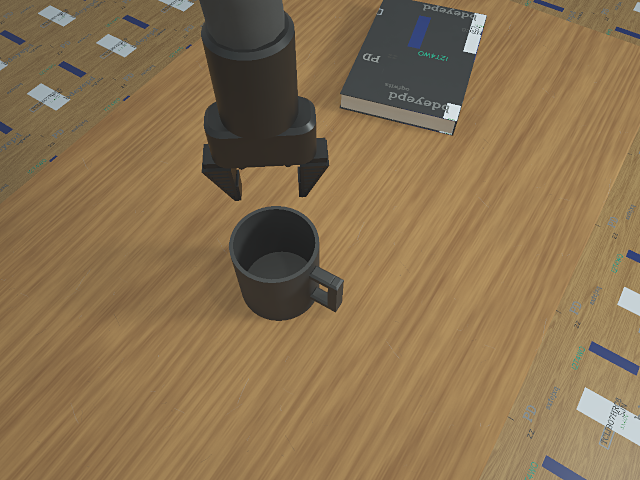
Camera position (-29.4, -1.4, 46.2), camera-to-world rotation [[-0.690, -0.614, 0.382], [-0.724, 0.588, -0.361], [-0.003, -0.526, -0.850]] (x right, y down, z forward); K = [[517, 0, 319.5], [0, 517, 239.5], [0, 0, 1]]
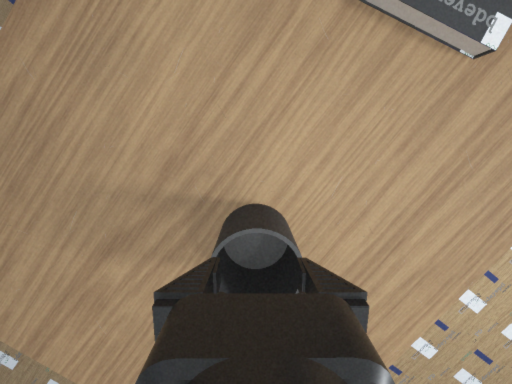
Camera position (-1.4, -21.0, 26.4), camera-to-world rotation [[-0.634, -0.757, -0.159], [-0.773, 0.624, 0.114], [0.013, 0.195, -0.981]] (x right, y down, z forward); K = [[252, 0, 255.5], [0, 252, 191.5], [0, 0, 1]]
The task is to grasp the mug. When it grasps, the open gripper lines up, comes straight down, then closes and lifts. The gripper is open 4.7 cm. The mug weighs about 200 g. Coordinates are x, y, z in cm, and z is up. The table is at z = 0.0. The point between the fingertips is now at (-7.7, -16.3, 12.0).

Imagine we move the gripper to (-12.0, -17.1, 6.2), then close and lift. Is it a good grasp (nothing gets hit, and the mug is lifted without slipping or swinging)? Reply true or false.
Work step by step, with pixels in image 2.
Open fingertips: (268, 266) and (322, 266)
Their height above the table: 6.2 cm
Way in: clear.
The fingers overlap it by 1.8 cm from their tips.
Width at the pads: 0.4 cm
Once gripped, the pads press on it about 10° from head-on.
Weight: about 200 g
Center of mass: (260, 253), 3.2 cm horizontally from the middle of where it's gripped
The pads can hold that.
Answer: true
